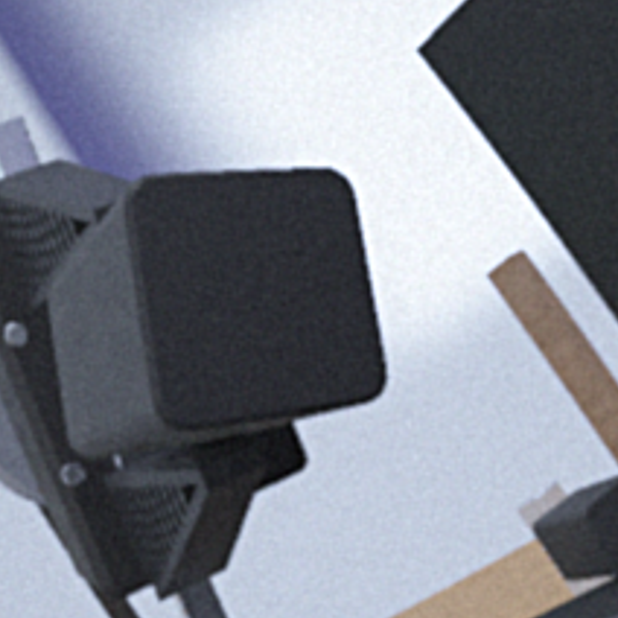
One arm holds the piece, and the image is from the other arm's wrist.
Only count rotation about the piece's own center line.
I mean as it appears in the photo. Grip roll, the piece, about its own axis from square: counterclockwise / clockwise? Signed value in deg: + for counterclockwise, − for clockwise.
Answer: -14
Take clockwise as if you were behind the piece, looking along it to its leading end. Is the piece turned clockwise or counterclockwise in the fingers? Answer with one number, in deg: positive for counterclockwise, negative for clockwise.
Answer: +14
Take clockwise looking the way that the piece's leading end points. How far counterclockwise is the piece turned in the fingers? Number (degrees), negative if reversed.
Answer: +14
